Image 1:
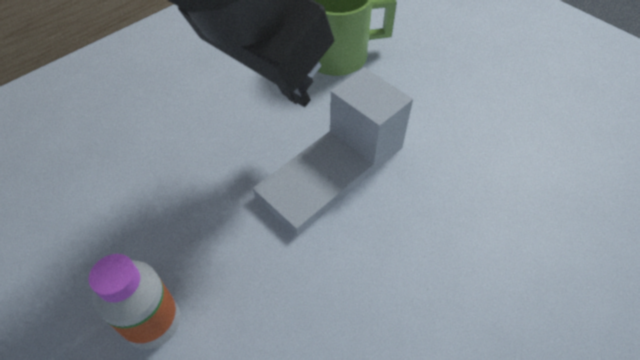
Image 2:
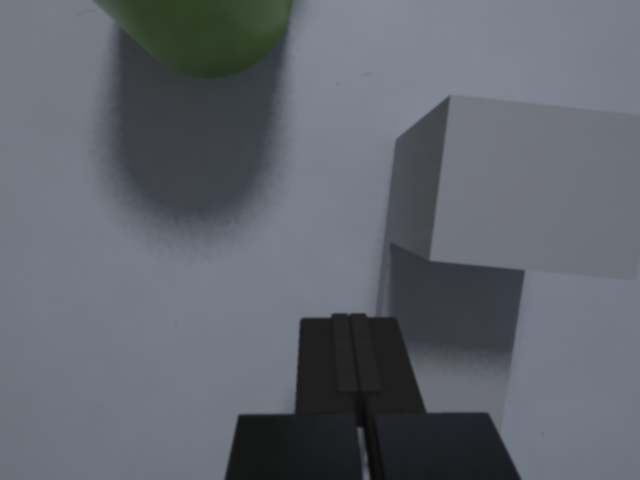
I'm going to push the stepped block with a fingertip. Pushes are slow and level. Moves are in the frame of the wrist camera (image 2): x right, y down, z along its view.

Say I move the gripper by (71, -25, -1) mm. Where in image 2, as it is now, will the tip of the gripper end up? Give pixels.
(589, 247)

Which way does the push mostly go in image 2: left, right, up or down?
right

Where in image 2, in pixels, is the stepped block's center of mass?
(470, 252)

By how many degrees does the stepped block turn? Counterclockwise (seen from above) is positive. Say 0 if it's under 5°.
0
